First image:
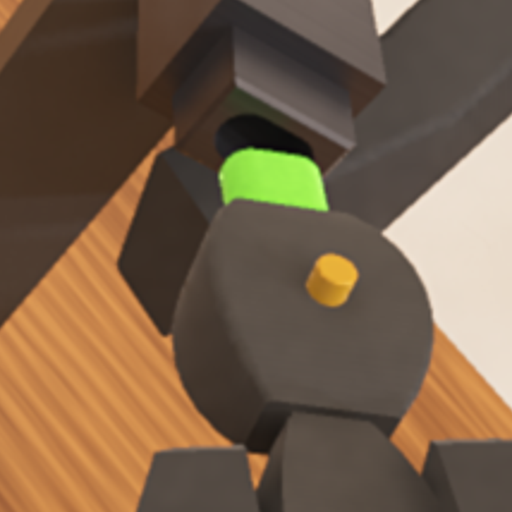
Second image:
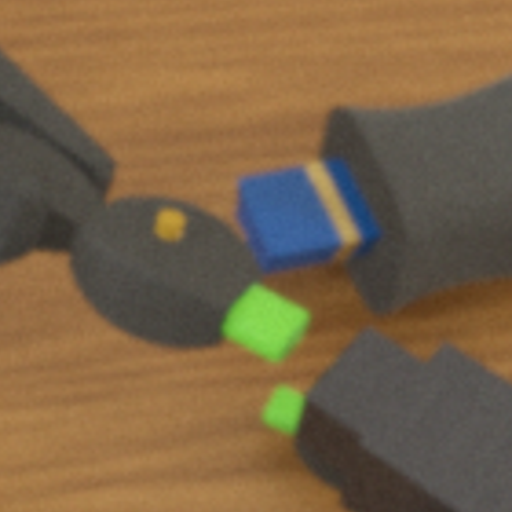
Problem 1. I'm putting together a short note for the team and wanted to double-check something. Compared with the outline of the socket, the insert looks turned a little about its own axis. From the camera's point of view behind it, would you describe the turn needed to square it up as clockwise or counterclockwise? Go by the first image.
Clockwise
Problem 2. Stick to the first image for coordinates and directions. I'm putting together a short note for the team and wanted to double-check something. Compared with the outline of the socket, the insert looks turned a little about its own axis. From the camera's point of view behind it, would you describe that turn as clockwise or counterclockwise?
Counterclockwise
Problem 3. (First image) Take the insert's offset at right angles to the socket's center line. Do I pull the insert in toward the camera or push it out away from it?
Push it out away from the camera, 1.6 mm.
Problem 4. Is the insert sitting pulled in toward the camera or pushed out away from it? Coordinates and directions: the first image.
Pulled in toward the camera, 1.6 mm.
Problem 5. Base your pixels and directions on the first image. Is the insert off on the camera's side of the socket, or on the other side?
the camera's side
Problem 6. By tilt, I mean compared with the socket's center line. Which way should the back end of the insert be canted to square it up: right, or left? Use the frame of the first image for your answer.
It should be canted left.
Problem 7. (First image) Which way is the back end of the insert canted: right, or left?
It's canted right.
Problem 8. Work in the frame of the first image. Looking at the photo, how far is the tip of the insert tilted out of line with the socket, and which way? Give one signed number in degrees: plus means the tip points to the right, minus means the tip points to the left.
-5°
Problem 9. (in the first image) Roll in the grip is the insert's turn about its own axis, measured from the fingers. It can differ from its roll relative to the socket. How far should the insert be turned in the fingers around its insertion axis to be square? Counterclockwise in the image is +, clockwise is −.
14°
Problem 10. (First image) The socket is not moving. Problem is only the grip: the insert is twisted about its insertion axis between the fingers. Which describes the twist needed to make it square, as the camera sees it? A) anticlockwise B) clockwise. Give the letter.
A
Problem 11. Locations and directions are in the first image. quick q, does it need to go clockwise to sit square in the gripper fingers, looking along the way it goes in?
no
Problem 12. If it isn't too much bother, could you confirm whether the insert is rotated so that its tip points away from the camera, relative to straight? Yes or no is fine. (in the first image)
No
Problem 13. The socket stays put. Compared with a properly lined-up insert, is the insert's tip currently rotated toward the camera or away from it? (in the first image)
The tip is rotated 5° toward the camera.
